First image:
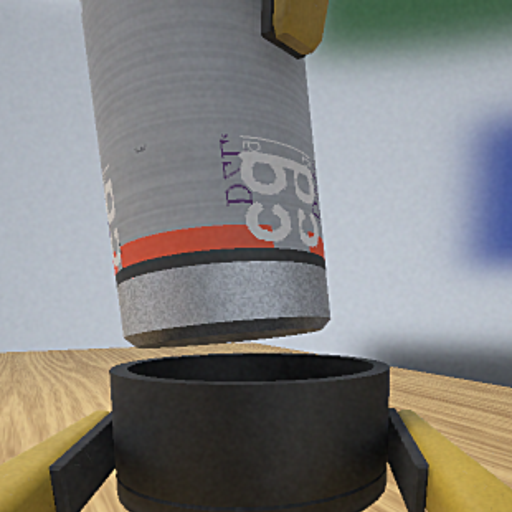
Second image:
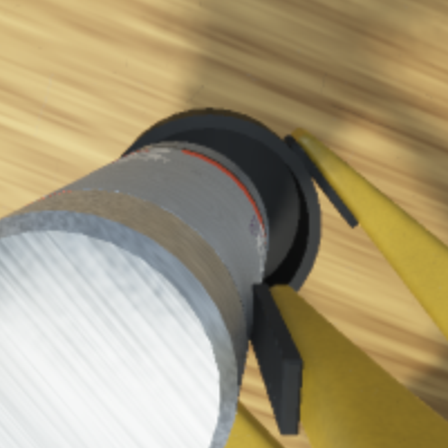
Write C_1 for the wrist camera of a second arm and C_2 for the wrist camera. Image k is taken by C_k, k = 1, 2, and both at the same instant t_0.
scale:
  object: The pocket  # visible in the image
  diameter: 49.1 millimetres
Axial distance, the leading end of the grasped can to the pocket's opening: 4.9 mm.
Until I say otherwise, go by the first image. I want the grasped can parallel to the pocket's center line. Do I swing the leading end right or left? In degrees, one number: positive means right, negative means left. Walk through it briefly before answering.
Leading end at (231, 338)
50 mm back along its center line: (204, 97)
If it were straight, that would be at (226, 84)
The difference has a component of 23.5 px left
At about 5.05 px/mm, that's 23.5 / 5.05 = 4.7 mm
Its tail end leans asin(4.7 / 50) = 5° that way, so its leading end points right
Answer: -5

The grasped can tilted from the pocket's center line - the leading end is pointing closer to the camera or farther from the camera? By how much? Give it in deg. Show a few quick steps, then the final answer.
Leading end at (231, 338)
50 mm back along its center line: (204, 97)
If it were straight, that would be at (226, 84)
The difference has a component of 11.4 px farther from the camera
At about 2.2 px/mm, that's 11.4 / 2.2 = 5.2 mm
Its tail end leans asin(5.2 / 50) = 6° that way, so its leading end points closer to the camera
Answer: closer, 6 degrees

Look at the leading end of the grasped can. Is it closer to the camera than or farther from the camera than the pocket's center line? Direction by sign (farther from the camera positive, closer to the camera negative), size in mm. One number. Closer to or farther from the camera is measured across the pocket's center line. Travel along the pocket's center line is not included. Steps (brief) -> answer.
The first image: leading end at (231, 338), pocket at (254, 364)
The second image: leading end at (177, 232), pocket at (208, 229)
Let g be the gap along the axis, d the offset away from the first image's camera, and s the offset to the right in the first image
s ≈ -4.6 mm
In the first image it looks 5.5 mm out along the axis: 0.99 g + 0.11 d = 5.5
In the second image it looks 0.4 mm out along the axis: 0.24 g - 0.69 d - 0.68 s = 0.4
Solving: g = 4.9 mm, d = 5.7 mm
Answer: 5.7

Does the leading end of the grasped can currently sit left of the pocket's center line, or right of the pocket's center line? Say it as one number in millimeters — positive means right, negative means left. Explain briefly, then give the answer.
Leading end at (231, 338), pocket at (254, 364)
Gap along the axis ≈ 4.9 mm
Pushed straight in, it lands at (232, 361)
Its miss has a component of 21.9 px left
Scale that way ≈ 4.8 px/mm
Offset = 21.9 / 4.8 = 4.6 mm
Answer: -4.6

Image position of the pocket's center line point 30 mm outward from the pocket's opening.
(251, 211)

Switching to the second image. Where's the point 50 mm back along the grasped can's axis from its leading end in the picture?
(123, 304)

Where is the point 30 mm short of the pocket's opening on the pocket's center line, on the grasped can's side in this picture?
(208, 266)

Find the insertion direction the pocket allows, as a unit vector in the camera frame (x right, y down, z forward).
[0.04, -0.28, 0.96]

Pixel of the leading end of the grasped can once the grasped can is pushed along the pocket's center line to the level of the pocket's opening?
(178, 227)

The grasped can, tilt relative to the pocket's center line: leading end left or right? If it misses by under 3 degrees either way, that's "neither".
right
